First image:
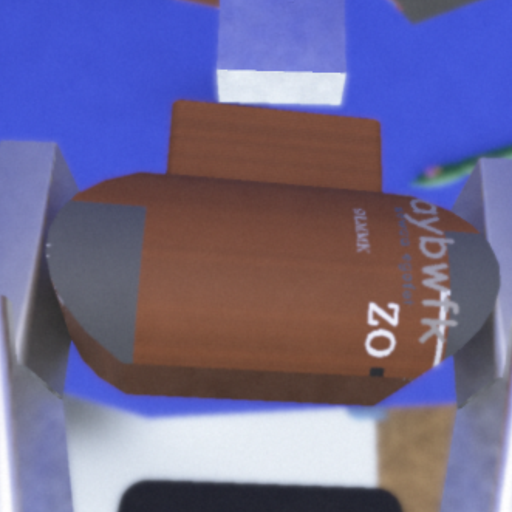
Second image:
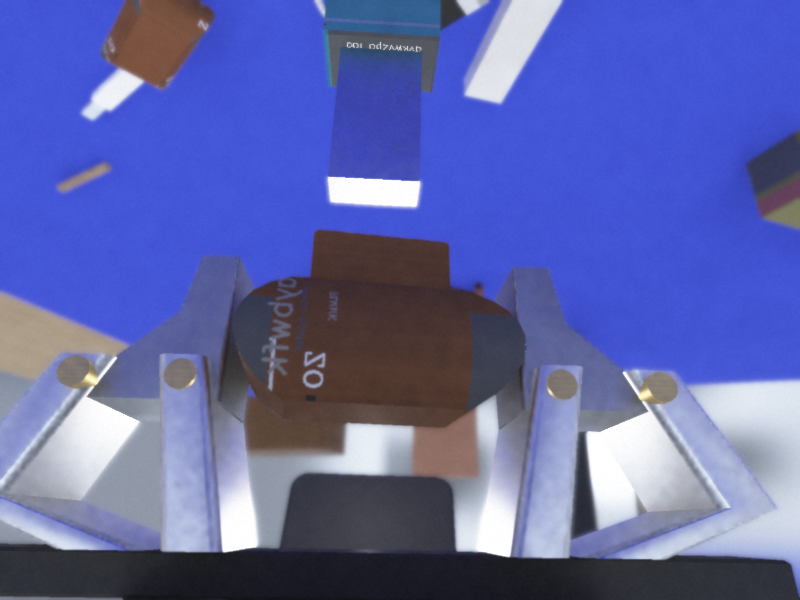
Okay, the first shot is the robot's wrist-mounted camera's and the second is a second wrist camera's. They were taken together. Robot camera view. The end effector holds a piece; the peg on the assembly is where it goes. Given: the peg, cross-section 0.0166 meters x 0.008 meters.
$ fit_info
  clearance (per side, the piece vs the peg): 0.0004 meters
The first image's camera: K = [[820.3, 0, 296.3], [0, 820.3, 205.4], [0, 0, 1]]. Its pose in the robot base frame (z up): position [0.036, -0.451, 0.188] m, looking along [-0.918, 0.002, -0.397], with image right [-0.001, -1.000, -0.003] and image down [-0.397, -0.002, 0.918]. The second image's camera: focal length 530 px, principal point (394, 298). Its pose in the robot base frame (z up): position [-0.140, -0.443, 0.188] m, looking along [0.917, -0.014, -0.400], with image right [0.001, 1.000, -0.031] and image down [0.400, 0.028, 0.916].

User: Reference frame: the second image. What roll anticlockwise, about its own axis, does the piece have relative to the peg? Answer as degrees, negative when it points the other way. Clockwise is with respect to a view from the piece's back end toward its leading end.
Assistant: -7.1
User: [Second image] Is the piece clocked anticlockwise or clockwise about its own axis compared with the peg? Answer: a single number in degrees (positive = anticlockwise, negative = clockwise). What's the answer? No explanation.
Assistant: -7.1
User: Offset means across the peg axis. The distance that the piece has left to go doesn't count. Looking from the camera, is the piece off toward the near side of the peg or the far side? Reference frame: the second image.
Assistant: Far side
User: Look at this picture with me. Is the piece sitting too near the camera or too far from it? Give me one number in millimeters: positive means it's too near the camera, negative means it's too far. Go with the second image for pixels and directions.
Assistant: -5.2 mm
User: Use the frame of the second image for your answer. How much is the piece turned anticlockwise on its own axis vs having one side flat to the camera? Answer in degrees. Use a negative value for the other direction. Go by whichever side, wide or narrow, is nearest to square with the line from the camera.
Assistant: -7.0
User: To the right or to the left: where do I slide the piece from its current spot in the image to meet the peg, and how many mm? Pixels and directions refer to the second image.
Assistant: To the left, 1.4 mm
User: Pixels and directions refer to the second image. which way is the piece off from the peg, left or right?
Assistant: right
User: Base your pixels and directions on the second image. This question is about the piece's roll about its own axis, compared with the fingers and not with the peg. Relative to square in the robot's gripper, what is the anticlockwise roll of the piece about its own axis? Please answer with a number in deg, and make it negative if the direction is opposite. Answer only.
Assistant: -7.1
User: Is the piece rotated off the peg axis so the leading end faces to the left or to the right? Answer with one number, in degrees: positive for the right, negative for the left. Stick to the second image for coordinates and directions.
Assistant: -0.8
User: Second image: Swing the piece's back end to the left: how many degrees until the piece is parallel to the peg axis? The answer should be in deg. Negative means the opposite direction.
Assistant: 0.8
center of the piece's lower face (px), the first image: (270, 139)
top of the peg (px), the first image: (280, 88)
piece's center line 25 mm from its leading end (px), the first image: (263, 341)
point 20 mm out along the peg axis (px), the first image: (279, 228)
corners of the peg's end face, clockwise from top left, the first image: (216, 69), (346, 73), (340, 105), (219, 101)
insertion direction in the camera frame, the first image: [0.00, -0.92, 0.40]
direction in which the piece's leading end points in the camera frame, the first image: [0.02, -0.92, 0.40]
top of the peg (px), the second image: (373, 192)
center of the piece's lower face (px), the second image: (377, 255)
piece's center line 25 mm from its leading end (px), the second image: (373, 386)
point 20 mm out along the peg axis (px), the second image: (368, 289)
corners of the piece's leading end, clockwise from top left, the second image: (314, 227), (450, 241), (430, 278), (312, 267)
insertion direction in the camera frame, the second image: [0.03, -0.92, 0.40]
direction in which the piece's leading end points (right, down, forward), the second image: [0.02, -0.92, 0.40]
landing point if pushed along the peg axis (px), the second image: (380, 208)
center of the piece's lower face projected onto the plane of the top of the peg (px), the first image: (271, 66)
